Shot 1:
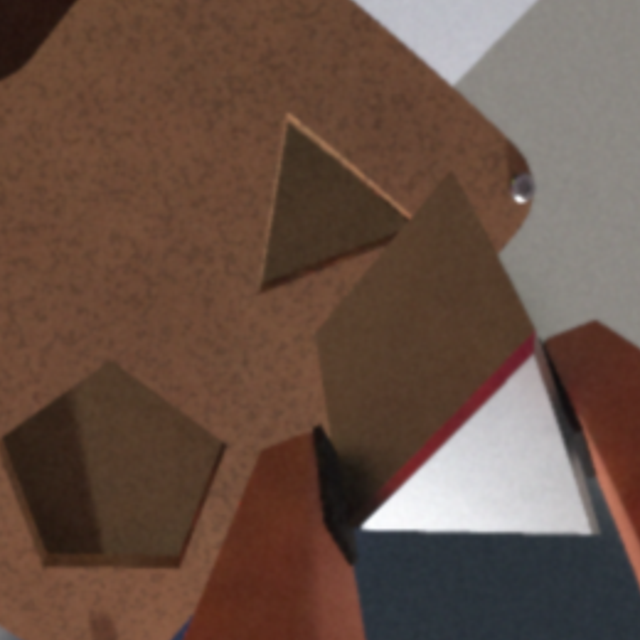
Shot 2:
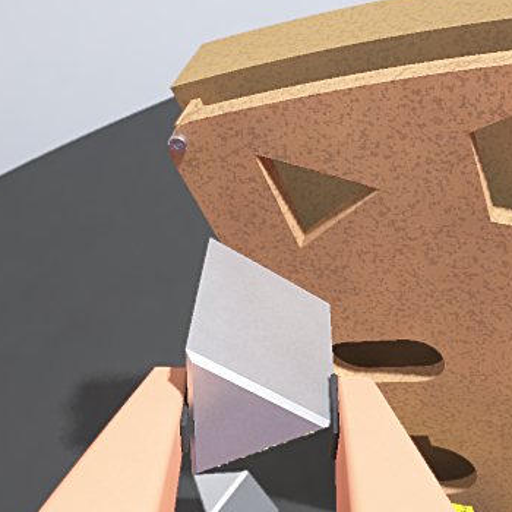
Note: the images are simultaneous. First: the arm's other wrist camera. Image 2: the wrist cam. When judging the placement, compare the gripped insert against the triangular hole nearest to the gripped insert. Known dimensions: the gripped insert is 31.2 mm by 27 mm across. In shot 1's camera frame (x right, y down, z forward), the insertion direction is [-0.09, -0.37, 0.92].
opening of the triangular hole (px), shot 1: [324, 212]
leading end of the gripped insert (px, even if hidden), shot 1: [429, 281]
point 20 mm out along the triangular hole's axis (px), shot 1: [345, 220]
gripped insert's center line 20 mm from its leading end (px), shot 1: [457, 360]
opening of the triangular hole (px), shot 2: [311, 198]
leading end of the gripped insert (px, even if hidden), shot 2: [250, 297]
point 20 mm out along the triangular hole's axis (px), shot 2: [292, 247]
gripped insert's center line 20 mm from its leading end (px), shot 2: [244, 349]
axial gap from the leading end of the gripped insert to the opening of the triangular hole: 46.8 mm
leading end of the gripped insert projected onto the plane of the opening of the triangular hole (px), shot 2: [301, 172]
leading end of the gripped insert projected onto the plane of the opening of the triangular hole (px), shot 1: [360, 245]

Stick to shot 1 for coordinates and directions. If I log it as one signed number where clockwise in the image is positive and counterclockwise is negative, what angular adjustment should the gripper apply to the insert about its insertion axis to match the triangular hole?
-23°

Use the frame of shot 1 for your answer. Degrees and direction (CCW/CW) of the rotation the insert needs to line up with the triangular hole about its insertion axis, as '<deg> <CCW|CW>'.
23 CCW

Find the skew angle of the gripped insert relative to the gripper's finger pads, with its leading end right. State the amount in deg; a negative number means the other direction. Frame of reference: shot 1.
0

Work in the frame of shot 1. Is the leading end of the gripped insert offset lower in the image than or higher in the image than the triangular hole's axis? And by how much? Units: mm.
6.2 mm lower

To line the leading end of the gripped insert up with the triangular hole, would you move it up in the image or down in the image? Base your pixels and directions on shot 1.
up

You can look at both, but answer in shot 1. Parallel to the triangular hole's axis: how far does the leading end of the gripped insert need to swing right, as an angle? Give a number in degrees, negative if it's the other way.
-4

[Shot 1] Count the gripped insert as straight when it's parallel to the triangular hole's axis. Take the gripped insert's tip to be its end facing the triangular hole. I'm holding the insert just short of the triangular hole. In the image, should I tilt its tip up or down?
Down

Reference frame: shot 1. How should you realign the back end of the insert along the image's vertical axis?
Tilt it up
